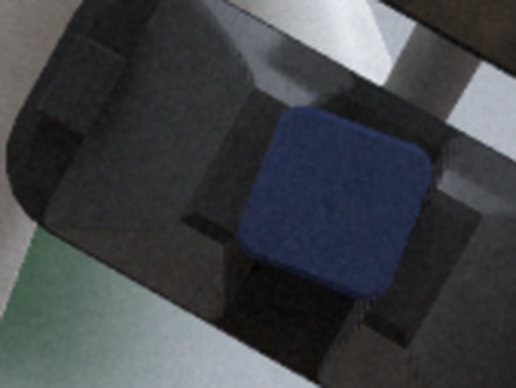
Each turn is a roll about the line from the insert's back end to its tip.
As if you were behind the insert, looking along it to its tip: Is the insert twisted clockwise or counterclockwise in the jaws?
Clockwise

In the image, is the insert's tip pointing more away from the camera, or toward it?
Toward
